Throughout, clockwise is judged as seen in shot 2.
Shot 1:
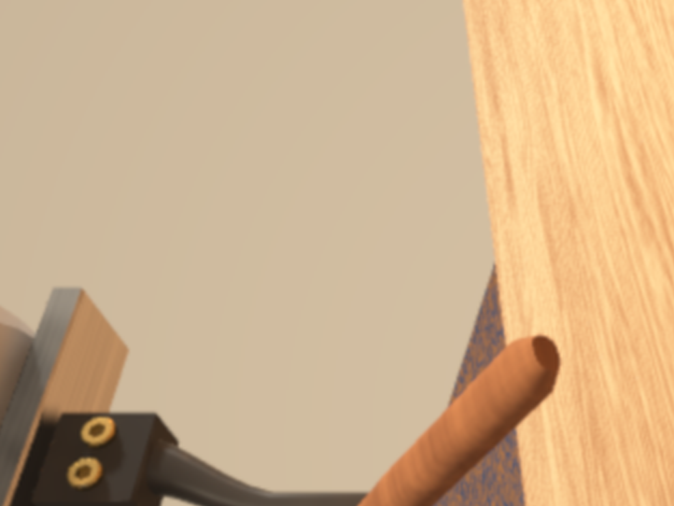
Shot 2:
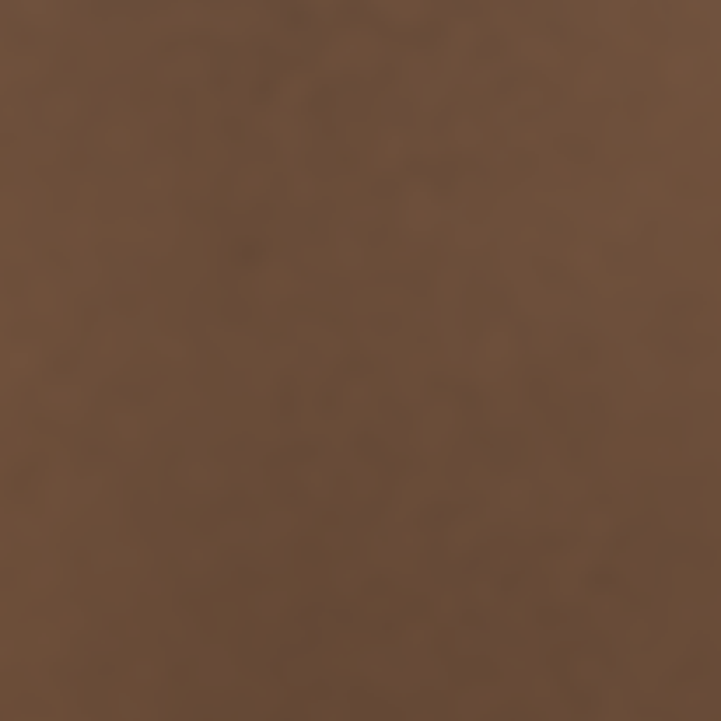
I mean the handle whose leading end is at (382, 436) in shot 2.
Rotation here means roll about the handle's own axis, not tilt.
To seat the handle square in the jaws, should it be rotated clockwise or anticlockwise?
Anticlockwise
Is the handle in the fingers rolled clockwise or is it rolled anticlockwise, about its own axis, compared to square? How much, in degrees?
Clockwise, 20 deg
